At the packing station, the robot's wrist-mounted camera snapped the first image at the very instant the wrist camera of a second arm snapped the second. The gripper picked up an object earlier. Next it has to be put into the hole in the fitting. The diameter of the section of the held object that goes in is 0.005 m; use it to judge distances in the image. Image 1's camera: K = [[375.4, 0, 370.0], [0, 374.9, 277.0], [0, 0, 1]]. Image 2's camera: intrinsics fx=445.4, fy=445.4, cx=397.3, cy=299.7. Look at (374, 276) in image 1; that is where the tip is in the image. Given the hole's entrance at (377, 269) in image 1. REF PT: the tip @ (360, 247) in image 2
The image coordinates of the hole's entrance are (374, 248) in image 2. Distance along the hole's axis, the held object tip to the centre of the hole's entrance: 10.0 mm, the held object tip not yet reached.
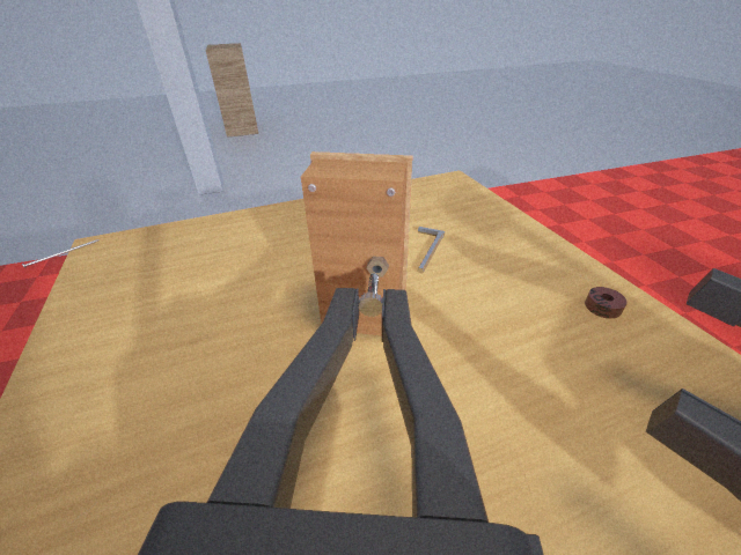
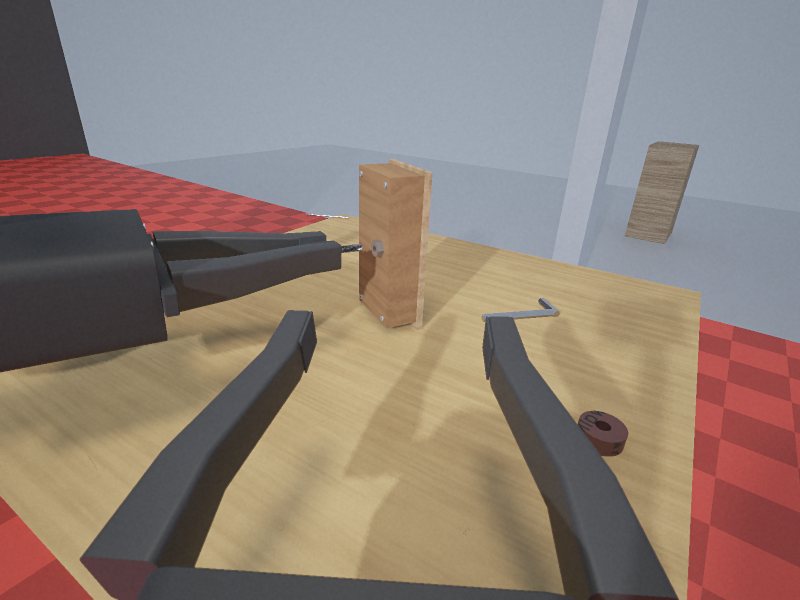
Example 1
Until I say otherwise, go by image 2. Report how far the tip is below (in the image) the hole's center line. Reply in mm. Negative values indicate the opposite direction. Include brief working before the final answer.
Tip at (360, 247), hole at (374, 248)
Gap along the axis ≈ 10.0 mm
Pushed straight in, it lands at (374, 245)
Its miss has a component of 3.1 px up in the image
Scale that way ≈ 1.48 px/mm
Offset = 3.1 / 1.48 = 2.1 mm
Answer: -2.1

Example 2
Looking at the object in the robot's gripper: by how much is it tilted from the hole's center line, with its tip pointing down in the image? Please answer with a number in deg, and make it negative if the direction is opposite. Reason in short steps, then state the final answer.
Tip at (360, 247)
10 mm back along its center line: (347, 248)
If it were straight, that would be at (346, 249)
The difference has a component of 0.2 px up in the image
At about 1.52 px/mm, that's 0.2 / 1.52 = 0.1 mm
Its tail end leans asin(0.1 / 10) = 1° that way, so its tip points down in the image
Answer: 1

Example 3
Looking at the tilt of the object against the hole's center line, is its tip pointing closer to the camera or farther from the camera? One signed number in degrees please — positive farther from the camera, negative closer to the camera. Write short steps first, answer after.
Tip at (360, 247)
10 mm back along its center line: (347, 248)
If it were straight, that would be at (346, 249)
The difference has a component of 0.6 px closer to the camera
At about 0.51 px/mm, that's 0.6 / 0.51 = 1.2 mm
Its tail end leans asin(1.2 / 10) = 7° that way, so its tip points farther from the camera
Answer: 7
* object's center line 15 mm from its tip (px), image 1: (372, 294)
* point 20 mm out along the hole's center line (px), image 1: (371, 292)
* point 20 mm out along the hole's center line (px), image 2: (346, 252)
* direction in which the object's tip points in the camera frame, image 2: [0.84, -0.16, 0.52]
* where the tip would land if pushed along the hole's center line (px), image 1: (377, 265)
